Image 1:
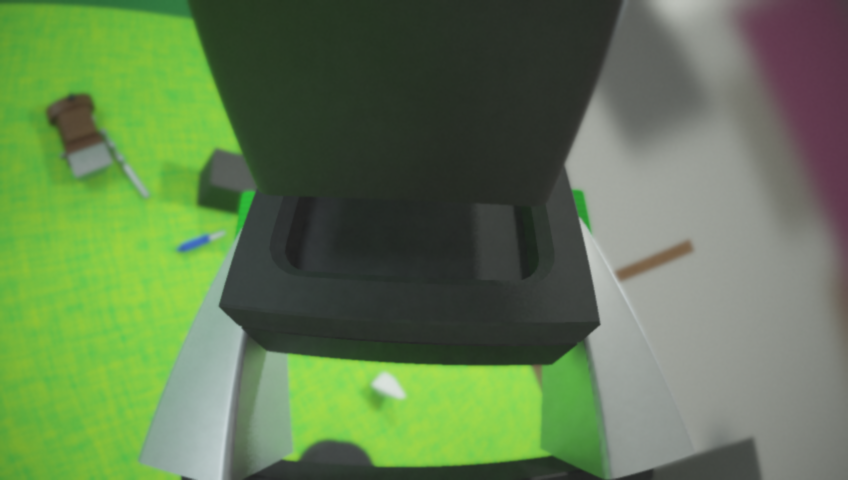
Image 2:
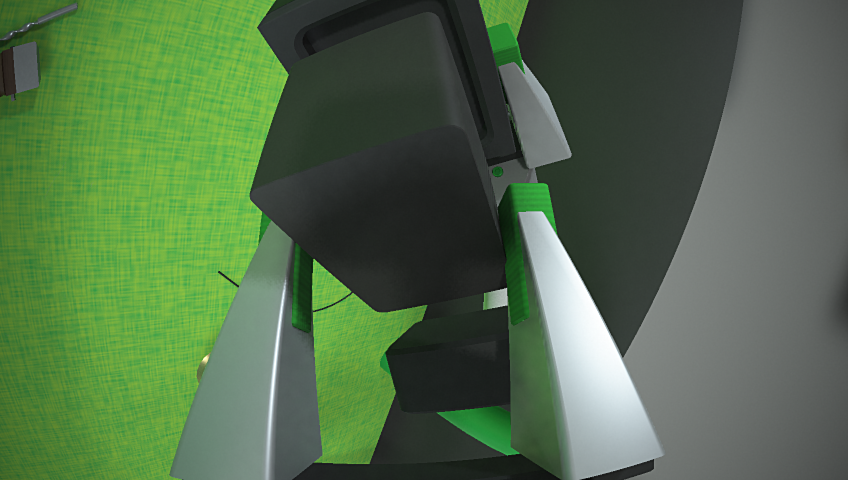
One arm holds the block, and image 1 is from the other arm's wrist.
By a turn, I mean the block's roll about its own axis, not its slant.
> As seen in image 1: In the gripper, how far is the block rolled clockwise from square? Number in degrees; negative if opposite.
-20
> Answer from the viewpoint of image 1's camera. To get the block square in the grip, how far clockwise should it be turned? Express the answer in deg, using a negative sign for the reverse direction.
+20
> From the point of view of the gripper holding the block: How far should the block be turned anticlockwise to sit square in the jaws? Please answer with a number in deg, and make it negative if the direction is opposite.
-20
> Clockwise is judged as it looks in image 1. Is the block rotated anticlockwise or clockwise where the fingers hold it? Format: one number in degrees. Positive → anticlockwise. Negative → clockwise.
+20
